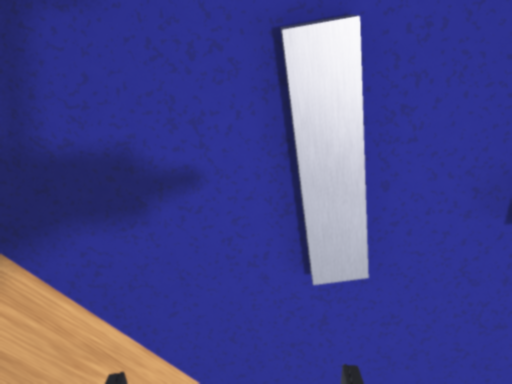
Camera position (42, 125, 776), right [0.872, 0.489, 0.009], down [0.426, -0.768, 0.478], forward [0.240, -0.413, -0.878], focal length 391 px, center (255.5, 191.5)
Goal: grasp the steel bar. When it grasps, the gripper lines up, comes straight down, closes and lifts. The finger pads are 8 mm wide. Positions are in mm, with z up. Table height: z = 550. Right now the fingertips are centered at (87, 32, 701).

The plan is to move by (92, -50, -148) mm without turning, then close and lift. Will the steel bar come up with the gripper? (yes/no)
no

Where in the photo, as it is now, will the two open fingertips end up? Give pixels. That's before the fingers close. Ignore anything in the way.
(278, 277) and (364, 274)

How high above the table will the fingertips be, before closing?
3 mm

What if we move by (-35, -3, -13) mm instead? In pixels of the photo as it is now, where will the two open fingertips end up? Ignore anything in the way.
(27, 312) and (232, 304)

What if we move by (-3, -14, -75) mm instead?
(154, 252) and (287, 247)
